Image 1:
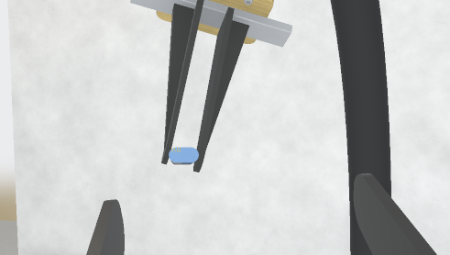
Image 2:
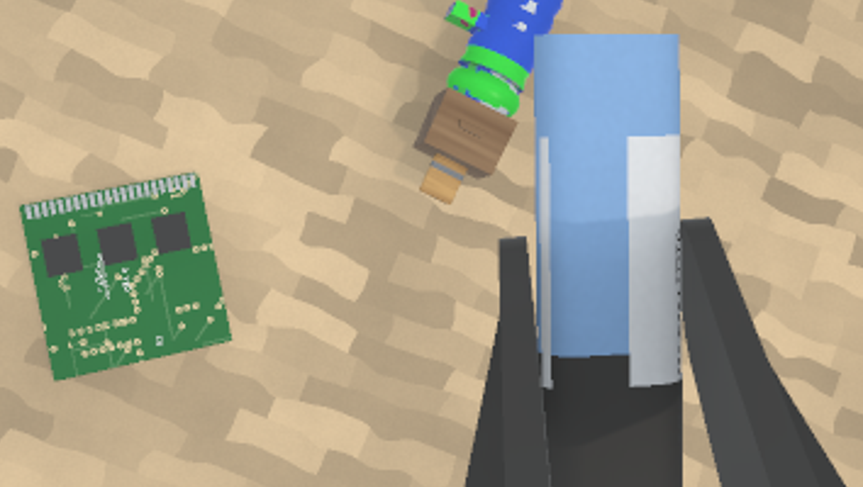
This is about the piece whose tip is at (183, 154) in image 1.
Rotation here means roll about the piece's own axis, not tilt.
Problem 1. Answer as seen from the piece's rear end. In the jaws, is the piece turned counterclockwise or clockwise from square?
Clockwise
